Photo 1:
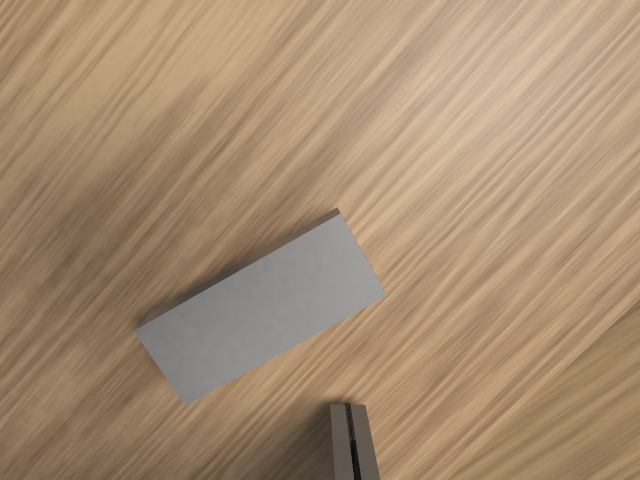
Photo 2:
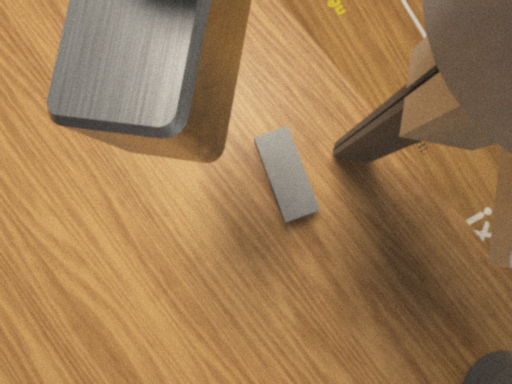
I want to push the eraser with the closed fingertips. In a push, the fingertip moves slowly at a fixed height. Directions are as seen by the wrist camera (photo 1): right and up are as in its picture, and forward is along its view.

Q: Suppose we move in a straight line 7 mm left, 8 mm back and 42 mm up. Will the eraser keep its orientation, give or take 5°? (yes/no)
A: no
